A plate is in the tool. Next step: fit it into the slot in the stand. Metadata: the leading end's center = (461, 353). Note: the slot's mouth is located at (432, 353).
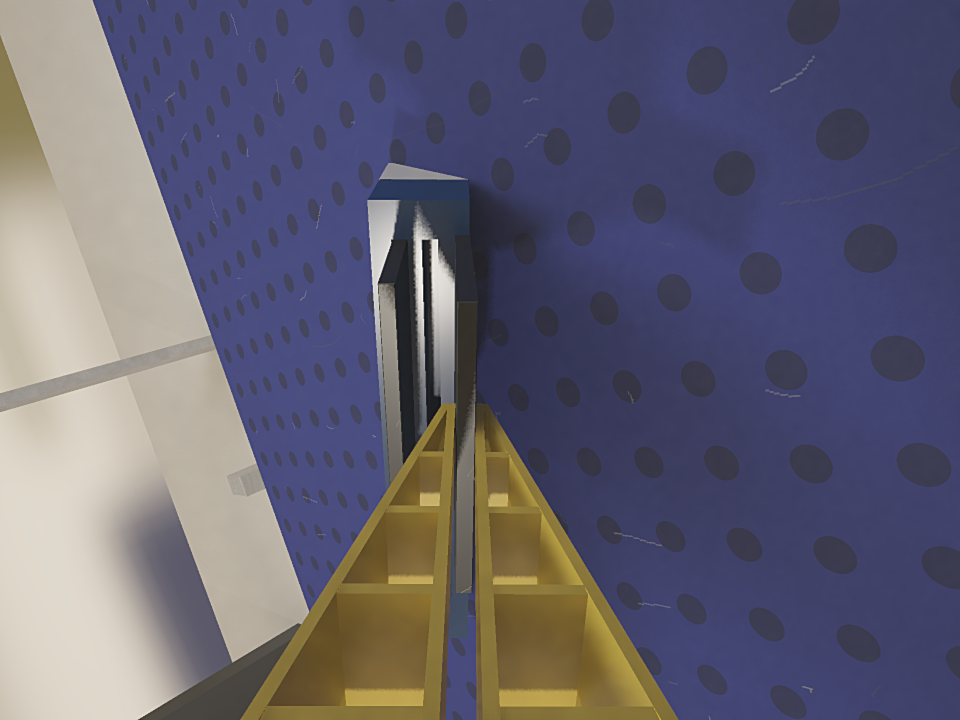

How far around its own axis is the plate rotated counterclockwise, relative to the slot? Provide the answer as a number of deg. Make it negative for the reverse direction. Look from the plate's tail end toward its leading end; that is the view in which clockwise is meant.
-1
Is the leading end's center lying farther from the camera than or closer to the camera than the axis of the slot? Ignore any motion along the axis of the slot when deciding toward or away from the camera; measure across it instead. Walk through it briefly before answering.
Leading end at (461, 353), slot at (432, 353)
Gap along the axis ≈ 5.3 mm
Pushed straight in, it lands at (461, 344)
Its miss has a component of 9.8 px closer to the camera
Scale that way ≈ 3.53 px/mm
Offset = 9.8 / 3.53 = 2.8 mm
Answer: closer
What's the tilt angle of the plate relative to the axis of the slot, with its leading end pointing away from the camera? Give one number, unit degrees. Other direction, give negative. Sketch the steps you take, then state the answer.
Leading end at (461, 353)
50 mm back along its center line: (465, 457)
If it were straight, that would be at (461, 470)
The difference has a component of 13.4 px closer to the camera
At about 4.6 px/mm, that's 13.4 / 4.6 = 2.9 mm
Its tail end leans asin(2.9 / 50) = 3° that way, so its leading end points farther from the camera
Answer: 3
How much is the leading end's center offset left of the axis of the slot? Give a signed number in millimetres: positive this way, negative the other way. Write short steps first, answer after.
Leading end at (461, 353), slot at (432, 353)
Gap along the axis ≈ 5.3 mm
Pushed straight in, it lands at (461, 344)
Its miss has a component of 28.4 px right
Scale that way ≈ 3.89 px/mm
Offset = 28.4 / 3.89 = 7.3 mm
Answer: -7.3
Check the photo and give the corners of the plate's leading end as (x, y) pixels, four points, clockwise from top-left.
(455, 234), (469, 234), (466, 456), (453, 456)
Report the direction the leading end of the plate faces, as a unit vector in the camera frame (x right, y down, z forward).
[-0.04, -0.38, 0.92]
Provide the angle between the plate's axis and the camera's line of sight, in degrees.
22
